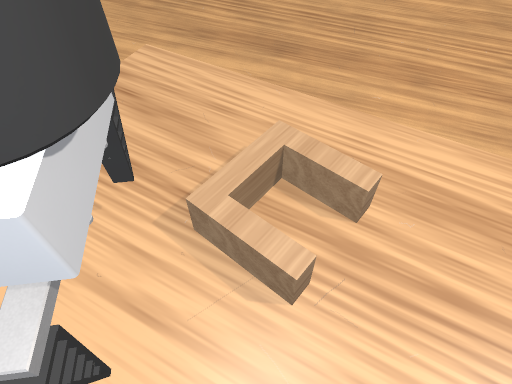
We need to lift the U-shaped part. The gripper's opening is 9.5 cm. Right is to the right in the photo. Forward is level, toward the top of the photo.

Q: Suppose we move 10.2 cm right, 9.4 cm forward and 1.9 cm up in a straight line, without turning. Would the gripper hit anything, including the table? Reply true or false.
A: false
